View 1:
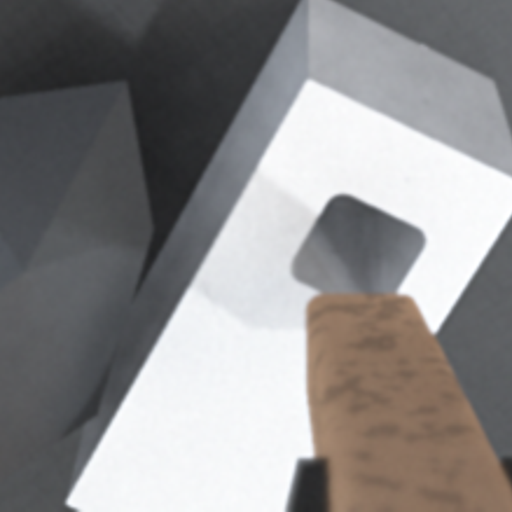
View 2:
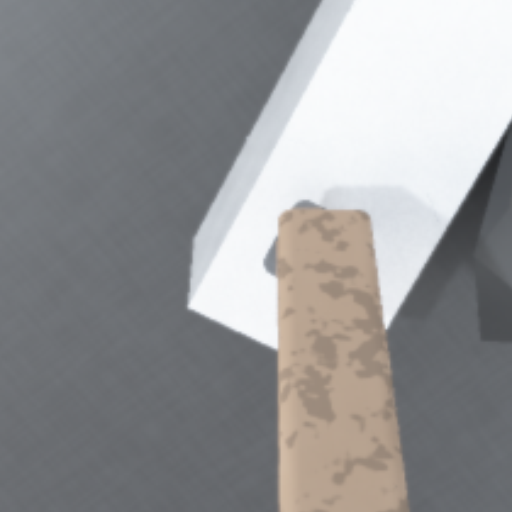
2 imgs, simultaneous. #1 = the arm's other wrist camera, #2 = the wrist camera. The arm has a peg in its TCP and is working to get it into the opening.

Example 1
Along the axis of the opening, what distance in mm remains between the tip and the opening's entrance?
14.0 mm
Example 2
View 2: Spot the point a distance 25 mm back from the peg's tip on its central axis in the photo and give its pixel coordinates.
[330, 356]
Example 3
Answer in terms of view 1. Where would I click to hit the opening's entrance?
[358, 254]
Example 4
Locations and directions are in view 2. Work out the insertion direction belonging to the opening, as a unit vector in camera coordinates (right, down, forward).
[-0.02, -0.25, 0.97]
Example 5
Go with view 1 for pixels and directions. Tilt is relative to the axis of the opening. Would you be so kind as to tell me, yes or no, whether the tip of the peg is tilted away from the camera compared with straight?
Yes
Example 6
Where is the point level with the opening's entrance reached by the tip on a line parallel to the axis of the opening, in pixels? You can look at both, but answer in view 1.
[358, 293]
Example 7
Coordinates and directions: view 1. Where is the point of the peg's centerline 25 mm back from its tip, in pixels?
[379, 408]
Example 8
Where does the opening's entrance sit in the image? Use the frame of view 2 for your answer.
[316, 251]
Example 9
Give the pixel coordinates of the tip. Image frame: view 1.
[362, 351]
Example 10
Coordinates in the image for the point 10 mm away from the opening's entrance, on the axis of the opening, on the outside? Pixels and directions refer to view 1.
[360, 293]
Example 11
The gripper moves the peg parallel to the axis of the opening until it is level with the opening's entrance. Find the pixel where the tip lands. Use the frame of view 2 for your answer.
[316, 218]
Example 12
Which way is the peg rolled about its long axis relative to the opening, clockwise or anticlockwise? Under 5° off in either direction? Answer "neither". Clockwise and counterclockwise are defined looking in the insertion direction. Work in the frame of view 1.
Anticlockwise
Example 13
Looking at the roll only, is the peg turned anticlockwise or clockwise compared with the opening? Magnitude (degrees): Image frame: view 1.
28° anticlockwise
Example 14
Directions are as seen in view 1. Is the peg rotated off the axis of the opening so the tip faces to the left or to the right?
Left
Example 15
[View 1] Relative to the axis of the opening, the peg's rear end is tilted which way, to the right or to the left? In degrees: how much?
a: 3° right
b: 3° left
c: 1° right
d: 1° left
a
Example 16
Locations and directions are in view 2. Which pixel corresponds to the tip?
[323, 245]
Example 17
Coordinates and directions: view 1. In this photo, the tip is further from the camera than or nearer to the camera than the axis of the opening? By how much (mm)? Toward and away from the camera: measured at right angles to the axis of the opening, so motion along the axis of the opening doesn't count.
6.0 mm further
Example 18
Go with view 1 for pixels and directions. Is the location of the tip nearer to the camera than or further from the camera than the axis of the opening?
Further
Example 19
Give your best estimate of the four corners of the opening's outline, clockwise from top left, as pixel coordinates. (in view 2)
[298, 194], [375, 233], [333, 305], [257, 268]
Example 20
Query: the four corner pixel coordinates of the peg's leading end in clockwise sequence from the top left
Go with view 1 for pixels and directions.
[305, 293], [419, 293], [420, 408], [305, 409]
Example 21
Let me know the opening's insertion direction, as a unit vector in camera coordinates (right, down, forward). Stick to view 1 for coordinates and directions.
[0.02, -0.30, 0.95]
